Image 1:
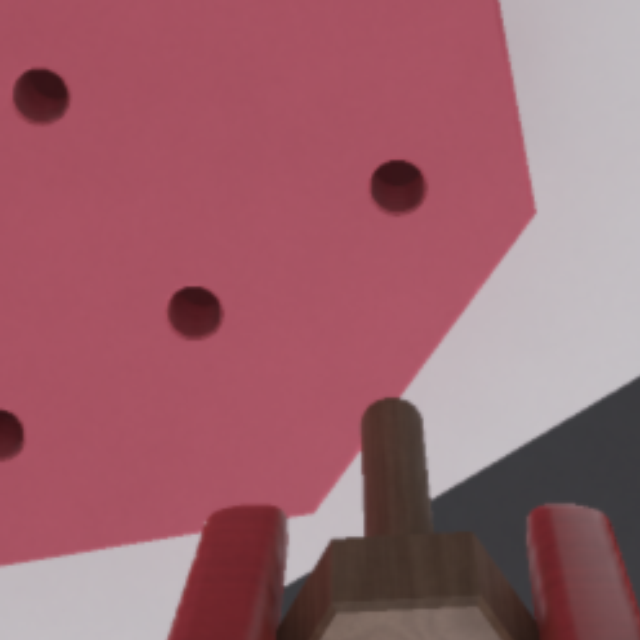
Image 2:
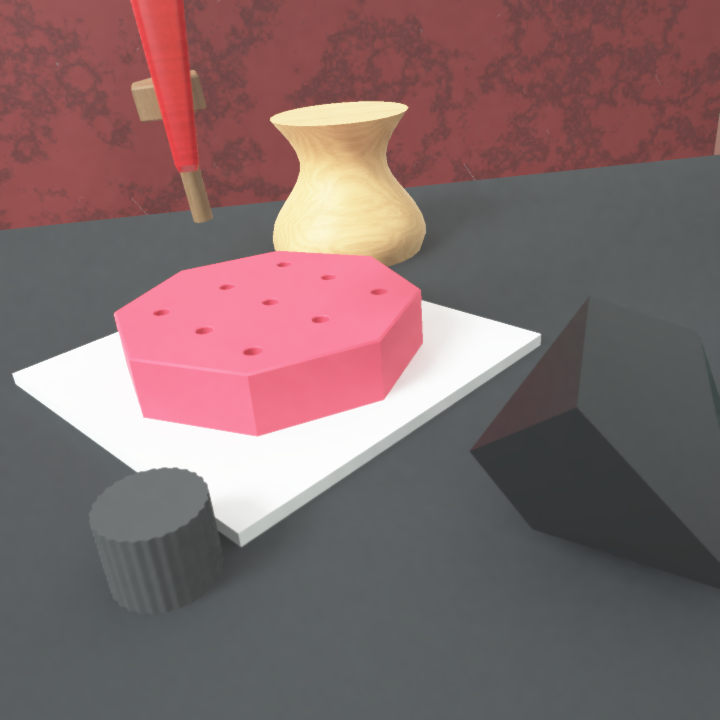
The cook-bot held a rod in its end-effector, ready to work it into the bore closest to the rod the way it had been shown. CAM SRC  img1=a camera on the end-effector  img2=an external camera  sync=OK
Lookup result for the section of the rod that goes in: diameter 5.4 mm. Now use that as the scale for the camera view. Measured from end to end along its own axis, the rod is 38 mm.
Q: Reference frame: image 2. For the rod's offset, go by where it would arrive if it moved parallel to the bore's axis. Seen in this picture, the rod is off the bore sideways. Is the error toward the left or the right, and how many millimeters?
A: Toward the left, 7.8 mm
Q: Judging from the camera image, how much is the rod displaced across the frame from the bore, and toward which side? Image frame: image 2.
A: 7.8 mm toward the left
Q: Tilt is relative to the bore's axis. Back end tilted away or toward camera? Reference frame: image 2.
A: toward
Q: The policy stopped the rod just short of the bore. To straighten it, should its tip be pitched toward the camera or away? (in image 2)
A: Its tip should be pitched toward the camera.
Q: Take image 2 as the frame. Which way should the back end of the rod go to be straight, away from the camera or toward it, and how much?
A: Away from the camera, 2 degrees.
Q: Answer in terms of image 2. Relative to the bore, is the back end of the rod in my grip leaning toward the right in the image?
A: No
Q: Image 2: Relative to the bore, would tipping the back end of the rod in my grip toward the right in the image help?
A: Yes
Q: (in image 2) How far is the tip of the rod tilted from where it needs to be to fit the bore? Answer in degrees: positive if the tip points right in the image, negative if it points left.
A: +5°
